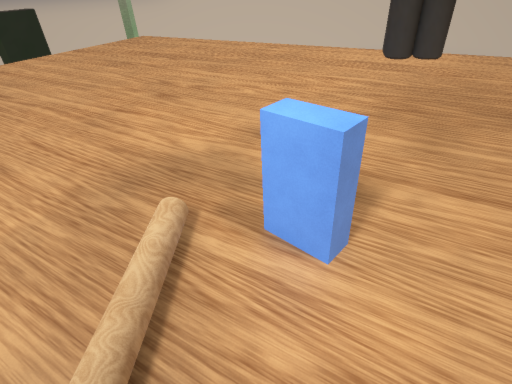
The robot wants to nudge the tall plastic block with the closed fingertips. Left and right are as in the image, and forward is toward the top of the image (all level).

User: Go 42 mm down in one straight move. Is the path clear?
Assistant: Yes
